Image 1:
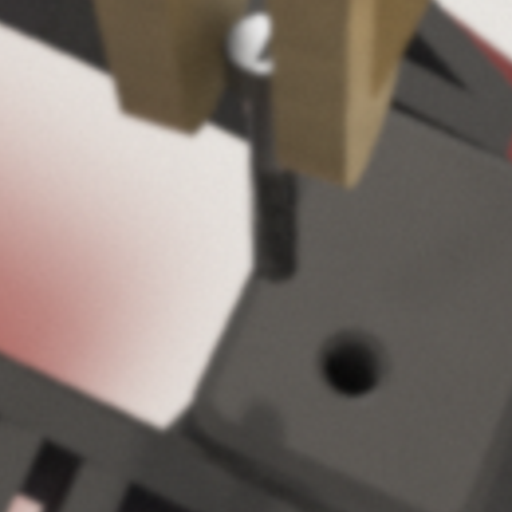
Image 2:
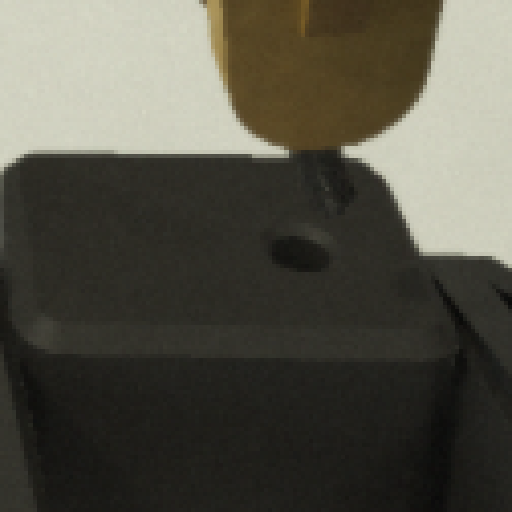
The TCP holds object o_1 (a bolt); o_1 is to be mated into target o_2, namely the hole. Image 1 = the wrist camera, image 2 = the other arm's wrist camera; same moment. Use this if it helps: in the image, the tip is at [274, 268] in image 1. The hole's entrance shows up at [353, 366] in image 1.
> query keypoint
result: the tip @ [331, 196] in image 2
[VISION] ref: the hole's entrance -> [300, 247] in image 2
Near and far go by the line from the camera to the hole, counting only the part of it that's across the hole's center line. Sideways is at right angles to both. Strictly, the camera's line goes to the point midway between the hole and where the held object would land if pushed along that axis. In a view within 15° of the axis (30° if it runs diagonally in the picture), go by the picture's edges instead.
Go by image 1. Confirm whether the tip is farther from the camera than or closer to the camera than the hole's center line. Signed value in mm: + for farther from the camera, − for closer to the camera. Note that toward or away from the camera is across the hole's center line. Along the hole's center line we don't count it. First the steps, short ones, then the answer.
Image 1: tip at [274, 268], hole at [353, 366]
Image 2: tip at [331, 196], hole at [300, 247]
Let g be the gap along the axis, d the offset away from image 1's camera, and s the offset to the right in image 1
s ≈ -7.2 mm
In image 1 it looks 3.0 mm out along the axis: 0.32 g + 0.95 d + 0.07 s = 3.0
In image 2 it looks 3.1 mm out along the axis: 0.81 g - 0.17 d + 0.56 s = 3.1
Solving: g = 8.9 mm, d = 0.7 mm
Final answer: 0.7
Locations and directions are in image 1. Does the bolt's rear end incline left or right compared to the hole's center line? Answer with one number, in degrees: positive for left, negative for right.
16
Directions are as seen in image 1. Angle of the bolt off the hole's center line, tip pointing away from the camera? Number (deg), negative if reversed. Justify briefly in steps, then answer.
Tip at [274, 268]
10 mm back along its center line: [272, 150]
If it were straight, that would be at [294, 214]
The difference has a component of 56.0 px farther from the camera
At about 15.64 px/mm, that's 56.0 / 15.64 = 3.6 mm
Its rear end leans asin(3.6 / 10) = 21° that way, so its tip points closer to the camera
Final answer: -21
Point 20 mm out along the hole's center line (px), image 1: [405, 268]
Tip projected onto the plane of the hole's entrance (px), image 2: [317, 321]
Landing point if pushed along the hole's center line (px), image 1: [258, 312]
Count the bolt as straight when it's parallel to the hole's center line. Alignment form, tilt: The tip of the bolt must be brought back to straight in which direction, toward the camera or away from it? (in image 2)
The tip must be brought back 23° toward the camera.
